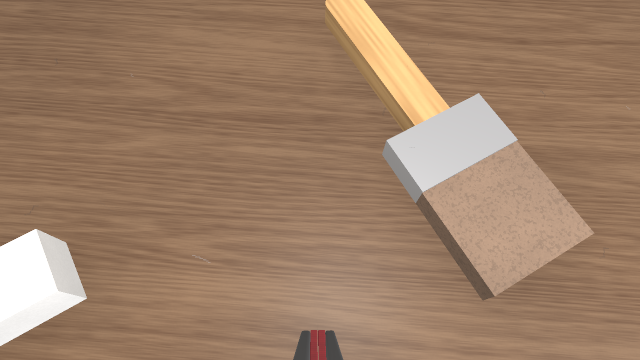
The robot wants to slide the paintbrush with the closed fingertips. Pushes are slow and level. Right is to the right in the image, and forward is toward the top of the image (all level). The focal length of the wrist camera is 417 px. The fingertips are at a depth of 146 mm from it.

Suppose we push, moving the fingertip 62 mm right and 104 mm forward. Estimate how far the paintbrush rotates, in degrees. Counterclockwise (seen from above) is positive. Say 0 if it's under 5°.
0
